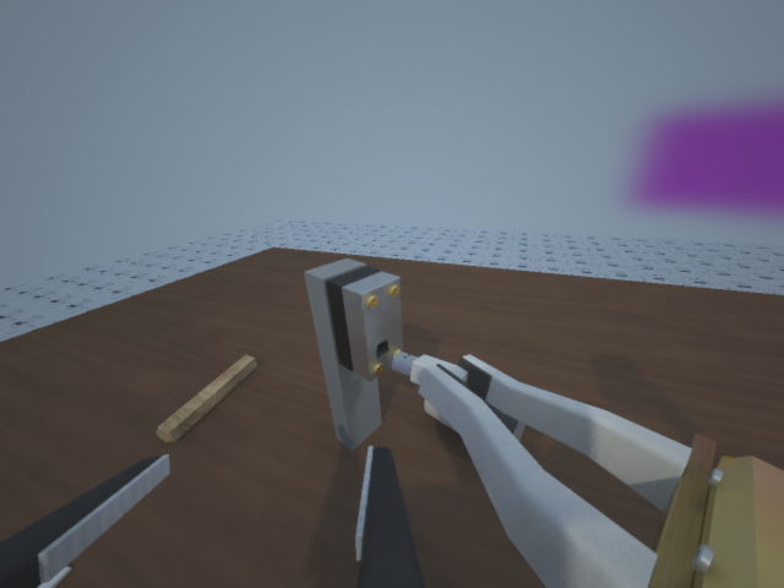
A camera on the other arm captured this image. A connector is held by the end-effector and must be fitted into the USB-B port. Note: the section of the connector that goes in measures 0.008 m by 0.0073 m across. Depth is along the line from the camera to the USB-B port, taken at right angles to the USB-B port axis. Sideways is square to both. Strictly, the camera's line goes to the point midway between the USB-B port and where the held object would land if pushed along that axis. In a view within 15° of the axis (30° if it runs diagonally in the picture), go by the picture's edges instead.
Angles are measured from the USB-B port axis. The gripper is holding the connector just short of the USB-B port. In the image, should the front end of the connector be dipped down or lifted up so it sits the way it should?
up

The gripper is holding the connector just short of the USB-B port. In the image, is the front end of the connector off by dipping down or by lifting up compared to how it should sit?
down

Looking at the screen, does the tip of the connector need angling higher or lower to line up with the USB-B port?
Higher

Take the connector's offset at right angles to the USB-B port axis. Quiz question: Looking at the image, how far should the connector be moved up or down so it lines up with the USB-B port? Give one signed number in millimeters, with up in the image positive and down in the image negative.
+1 mm

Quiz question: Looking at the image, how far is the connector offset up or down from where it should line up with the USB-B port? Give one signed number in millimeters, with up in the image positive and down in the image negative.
-1 mm

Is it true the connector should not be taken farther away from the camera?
Yes
